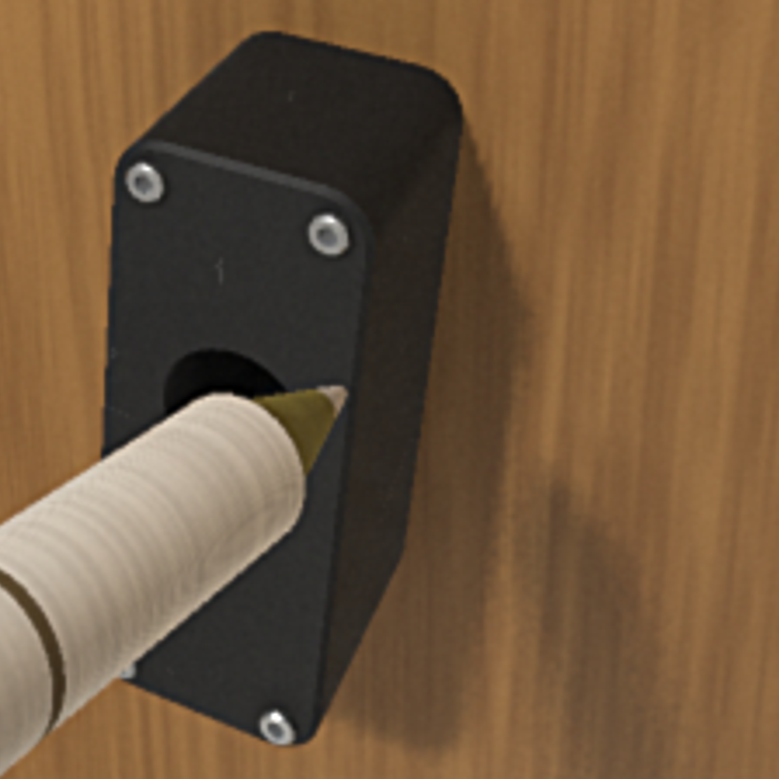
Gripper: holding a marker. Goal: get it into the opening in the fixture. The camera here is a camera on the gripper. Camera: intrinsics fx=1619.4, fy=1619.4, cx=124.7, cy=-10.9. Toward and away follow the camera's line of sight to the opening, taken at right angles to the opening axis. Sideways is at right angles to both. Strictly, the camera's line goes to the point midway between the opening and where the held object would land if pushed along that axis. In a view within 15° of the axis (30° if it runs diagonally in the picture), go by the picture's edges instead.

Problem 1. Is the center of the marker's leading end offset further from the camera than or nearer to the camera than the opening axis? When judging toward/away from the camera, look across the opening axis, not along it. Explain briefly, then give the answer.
Leading end at (340, 392), opening at (231, 415)
Gap along the axis ≈ 10.4 mm
Pushed straight in, it lands at (368, 347)
Its miss has a component of 135.2 px nearer to the camera
Scale that way ≈ 6.04 px/mm
Offset = 135.2 / 6.04 = 22.4 mm
Answer: nearer

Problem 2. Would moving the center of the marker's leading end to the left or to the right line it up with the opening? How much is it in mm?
left, 9.6 mm

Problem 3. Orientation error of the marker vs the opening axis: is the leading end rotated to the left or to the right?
right

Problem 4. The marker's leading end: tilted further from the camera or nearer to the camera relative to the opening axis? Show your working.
Leading end at (340, 392)
50 mm back along its center line: (108, 563)
If it were straight, that would be at (161, 682)
The difference has a component of 49.4 px nearer to the camera
At about 7.33 px/mm, that's 49.4 / 7.33 = 6.7 mm
Its back end leans asin(6.7 / 50) = 8° that way, so its leading end points further from the camera
Answer: further
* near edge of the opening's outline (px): (262, 366)
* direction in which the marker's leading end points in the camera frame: [0.54, -0.11, 0.83]
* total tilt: 14 degrees
